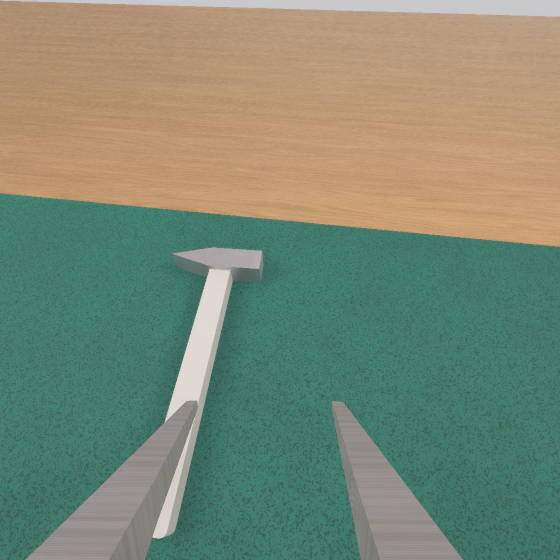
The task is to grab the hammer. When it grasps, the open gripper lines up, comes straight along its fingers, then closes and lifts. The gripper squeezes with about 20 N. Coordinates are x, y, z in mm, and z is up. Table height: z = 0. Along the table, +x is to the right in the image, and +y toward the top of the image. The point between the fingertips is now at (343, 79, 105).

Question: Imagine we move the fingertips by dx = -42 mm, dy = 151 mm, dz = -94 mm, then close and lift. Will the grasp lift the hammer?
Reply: Yes.

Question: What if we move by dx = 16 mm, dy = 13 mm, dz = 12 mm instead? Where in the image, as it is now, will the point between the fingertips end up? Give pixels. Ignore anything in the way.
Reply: (296, 370)

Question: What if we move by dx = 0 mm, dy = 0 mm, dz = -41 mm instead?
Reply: (268, 421)

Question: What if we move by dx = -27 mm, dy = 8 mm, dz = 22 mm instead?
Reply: (203, 375)

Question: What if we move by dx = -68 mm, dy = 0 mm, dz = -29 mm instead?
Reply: (150, 416)

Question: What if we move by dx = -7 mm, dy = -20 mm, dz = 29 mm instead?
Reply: (241, 439)

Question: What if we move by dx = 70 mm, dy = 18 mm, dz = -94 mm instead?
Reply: (359, 410)

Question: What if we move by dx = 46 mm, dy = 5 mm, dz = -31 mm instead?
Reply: (345, 408)

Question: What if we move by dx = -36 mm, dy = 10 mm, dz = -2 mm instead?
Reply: (197, 386)
